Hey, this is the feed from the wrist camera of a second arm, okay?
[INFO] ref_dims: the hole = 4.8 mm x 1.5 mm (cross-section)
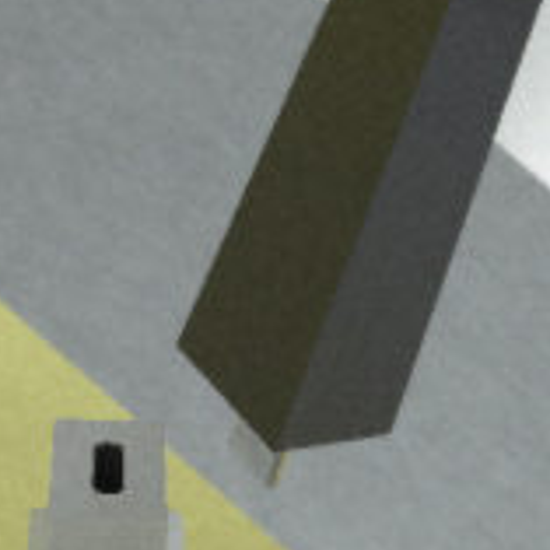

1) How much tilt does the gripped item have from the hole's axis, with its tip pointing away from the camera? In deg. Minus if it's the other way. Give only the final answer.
1

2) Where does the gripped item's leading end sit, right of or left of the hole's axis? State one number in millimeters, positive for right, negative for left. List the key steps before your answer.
Tip at (251, 466), hole at (108, 467)
Gap along the axis ≈ 0.5 mm
Pushed straight in, it lands at (250, 473)
Its miss has a component of 142.3 px right
Scale that way ≈ 17.5 px/mm
Offset = 142.3 / 17.5 = 8.1 mm
Answer: 8.1

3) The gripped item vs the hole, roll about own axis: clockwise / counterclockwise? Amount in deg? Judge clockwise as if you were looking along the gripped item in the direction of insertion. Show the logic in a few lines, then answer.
Across its tip, its midline runs from (230, 443) to (272, 489)
Matched to the hole, that would run from (249, 444) to (253, 488)
So it's rolled about 32° counterclockwise
Answer: Counterclockwise, 32°
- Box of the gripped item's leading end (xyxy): [226, 443, 276, 489]
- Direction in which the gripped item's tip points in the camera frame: [-0.25, 0.80, 0.54]
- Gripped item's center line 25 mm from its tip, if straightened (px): (286, 49)
